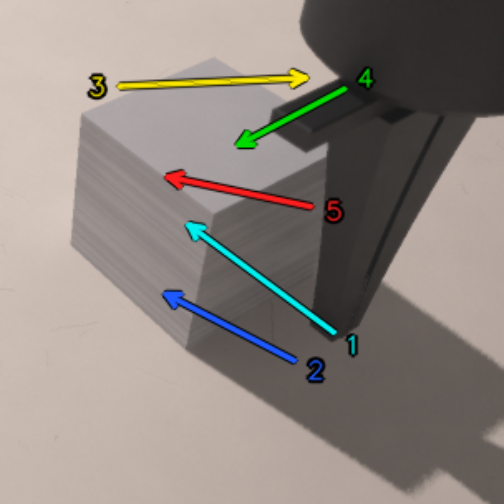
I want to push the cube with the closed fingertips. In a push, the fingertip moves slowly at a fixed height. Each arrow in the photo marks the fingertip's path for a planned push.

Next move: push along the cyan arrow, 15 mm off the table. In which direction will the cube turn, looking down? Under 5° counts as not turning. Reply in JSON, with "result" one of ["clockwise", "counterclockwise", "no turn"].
{"result": "no turn"}
